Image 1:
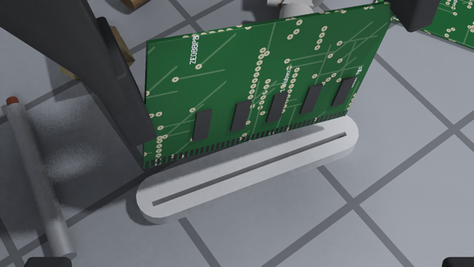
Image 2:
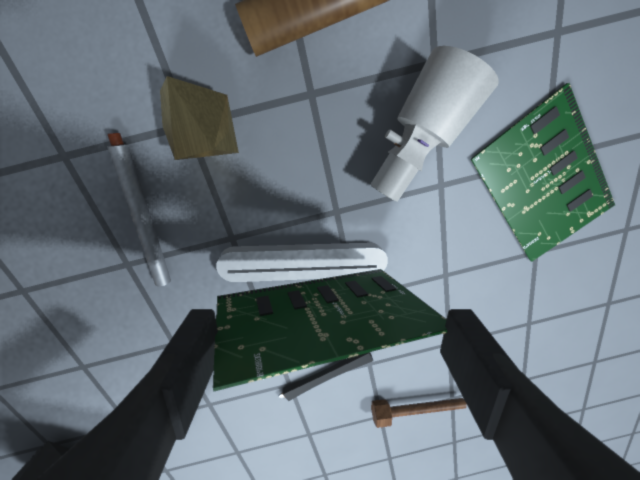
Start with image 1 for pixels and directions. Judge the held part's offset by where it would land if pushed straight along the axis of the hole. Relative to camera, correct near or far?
Near
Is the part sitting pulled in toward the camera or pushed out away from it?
Pushed out away from the camera, 2.5 mm.
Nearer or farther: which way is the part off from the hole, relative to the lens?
Farther
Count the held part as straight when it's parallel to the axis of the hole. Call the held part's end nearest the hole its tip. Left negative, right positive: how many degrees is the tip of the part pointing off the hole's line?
-7.7°
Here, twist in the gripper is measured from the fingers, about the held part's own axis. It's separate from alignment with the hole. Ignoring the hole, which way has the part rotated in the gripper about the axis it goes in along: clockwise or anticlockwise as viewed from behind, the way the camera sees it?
anticlockwise
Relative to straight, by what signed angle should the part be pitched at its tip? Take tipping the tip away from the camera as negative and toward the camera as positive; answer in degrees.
-10.7°
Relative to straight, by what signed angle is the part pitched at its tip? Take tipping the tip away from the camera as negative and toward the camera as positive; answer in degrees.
+10.7°
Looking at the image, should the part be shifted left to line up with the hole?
No
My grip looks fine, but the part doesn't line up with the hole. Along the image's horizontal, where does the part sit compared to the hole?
To the left of it.
